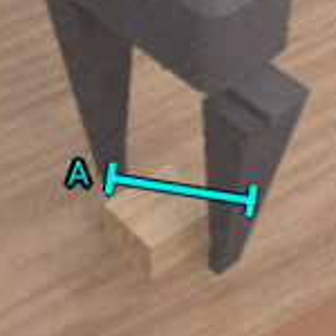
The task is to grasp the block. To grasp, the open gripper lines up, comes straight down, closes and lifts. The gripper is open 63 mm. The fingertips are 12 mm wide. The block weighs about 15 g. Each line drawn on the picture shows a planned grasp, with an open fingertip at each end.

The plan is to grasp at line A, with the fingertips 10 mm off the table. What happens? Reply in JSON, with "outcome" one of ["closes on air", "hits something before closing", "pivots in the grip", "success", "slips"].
{"outcome": "slips"}
